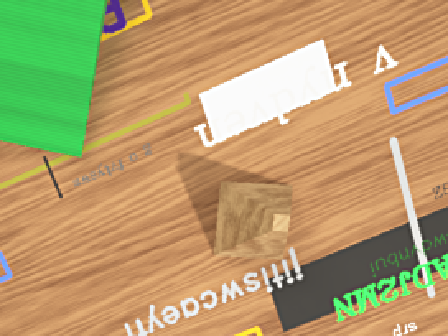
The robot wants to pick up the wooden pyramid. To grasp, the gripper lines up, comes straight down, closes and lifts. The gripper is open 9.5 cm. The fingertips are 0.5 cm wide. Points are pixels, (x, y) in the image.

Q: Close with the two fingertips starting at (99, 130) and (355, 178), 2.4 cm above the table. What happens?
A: The fingers miss it, and close on air.
